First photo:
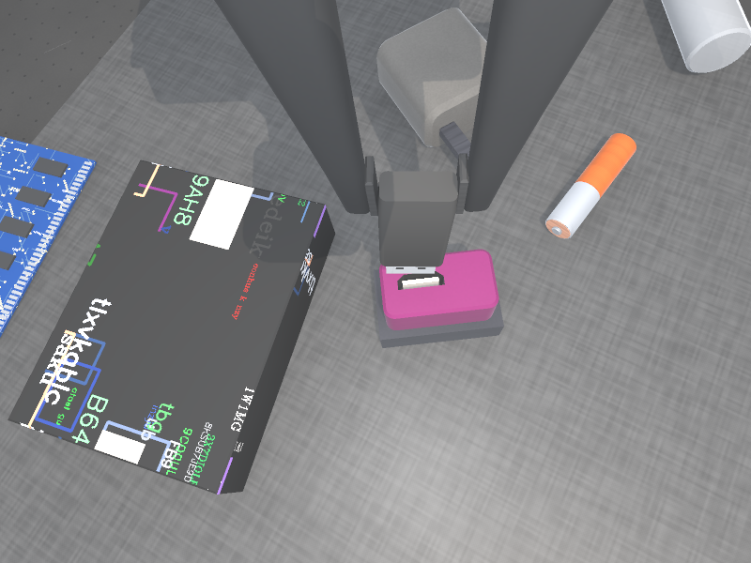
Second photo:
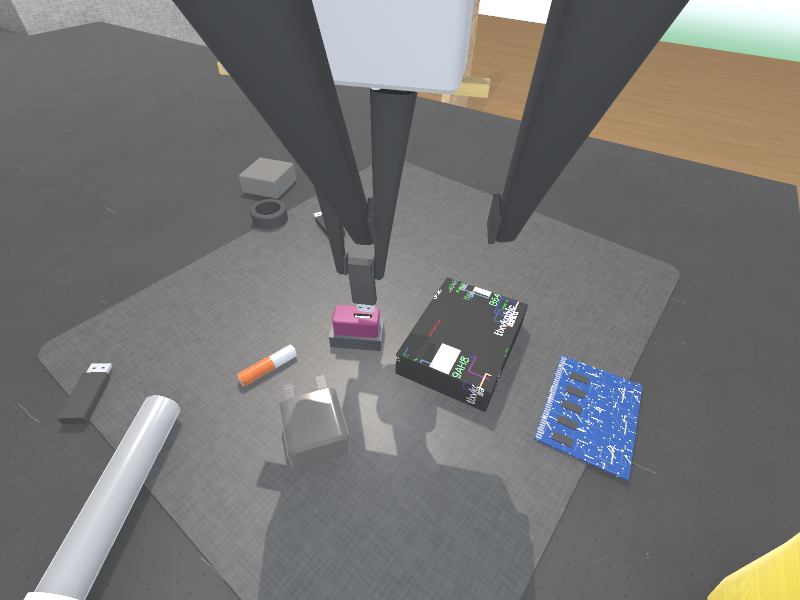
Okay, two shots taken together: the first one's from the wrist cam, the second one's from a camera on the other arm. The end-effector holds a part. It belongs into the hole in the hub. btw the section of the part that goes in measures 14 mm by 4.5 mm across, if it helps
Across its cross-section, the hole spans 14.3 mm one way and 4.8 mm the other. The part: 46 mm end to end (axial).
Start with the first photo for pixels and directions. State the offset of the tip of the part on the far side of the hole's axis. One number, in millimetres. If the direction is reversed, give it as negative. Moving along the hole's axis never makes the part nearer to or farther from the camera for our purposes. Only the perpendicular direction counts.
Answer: 1.2

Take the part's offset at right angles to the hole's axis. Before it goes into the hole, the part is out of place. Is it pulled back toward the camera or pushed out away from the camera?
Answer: Pushed out

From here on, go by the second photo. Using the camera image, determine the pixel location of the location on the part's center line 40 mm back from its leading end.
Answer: (360, 268)

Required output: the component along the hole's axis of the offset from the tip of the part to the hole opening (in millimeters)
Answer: 8.5 mm

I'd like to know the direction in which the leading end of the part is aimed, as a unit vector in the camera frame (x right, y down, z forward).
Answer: [0.03, 0.72, 0.69]

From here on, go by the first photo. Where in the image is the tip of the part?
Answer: (410, 266)

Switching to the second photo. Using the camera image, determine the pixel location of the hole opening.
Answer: (362, 316)

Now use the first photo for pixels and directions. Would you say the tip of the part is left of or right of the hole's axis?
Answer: left

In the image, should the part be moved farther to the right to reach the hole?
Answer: Yes

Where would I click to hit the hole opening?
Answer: (420, 280)

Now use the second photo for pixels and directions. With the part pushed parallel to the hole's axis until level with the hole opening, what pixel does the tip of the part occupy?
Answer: (366, 317)

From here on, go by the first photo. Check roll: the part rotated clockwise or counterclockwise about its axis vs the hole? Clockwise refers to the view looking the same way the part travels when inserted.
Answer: clockwise

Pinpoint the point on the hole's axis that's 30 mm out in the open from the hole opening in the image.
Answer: (420, 239)

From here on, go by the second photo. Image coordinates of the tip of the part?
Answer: (365, 309)

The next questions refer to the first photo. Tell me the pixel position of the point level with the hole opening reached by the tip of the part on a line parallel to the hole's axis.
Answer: (410, 276)

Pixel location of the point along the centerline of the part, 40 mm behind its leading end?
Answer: (416, 200)

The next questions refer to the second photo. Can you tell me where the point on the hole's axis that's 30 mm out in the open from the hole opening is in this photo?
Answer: (361, 287)

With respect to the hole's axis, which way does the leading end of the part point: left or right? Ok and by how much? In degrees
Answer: right, 3°
